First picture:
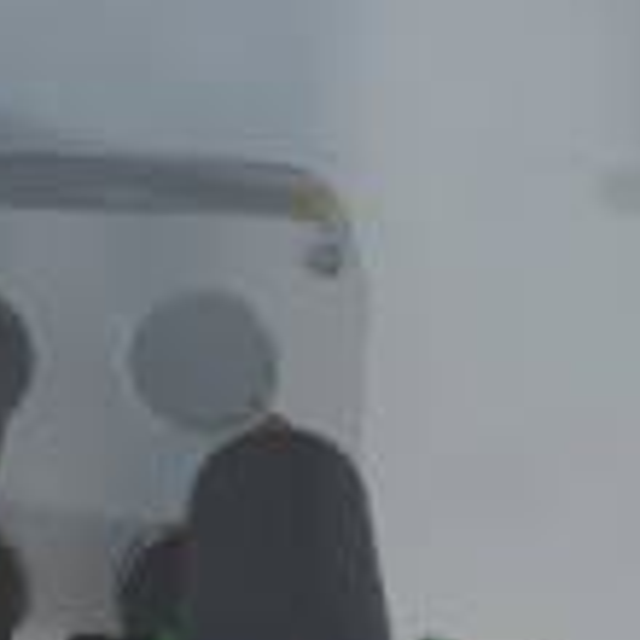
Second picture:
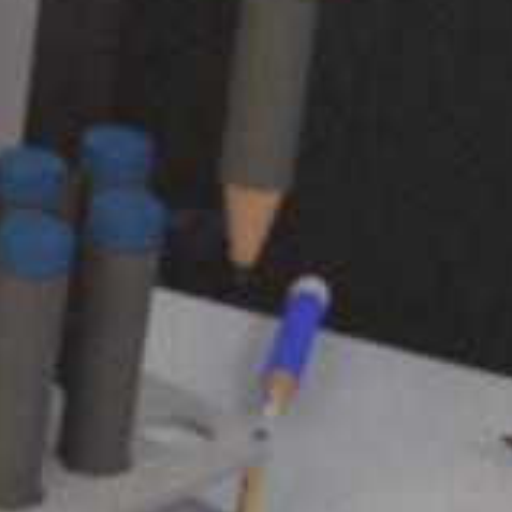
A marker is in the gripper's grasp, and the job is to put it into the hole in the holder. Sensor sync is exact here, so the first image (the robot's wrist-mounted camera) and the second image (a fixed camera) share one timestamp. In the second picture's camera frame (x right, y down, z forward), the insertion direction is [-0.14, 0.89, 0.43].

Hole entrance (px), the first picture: [198, 366]
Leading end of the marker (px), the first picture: [272, 419]
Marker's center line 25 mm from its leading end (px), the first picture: [277, 504]
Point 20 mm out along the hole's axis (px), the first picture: [200, 417]
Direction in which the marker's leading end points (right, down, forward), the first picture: [-0.01, -0.38, 0.93]
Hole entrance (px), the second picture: [175, 427]
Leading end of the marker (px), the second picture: [239, 286]
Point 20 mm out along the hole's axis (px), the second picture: [187, 353]
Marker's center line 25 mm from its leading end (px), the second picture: [253, 187]
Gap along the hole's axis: 38.9 mm
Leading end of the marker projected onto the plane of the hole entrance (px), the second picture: [215, 432]
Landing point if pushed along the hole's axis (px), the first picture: [259, 317]
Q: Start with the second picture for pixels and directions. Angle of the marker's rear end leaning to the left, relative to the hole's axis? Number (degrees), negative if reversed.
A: 1
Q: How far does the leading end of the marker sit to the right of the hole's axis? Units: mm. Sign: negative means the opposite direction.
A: 9.7
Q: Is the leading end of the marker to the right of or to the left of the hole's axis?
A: Right
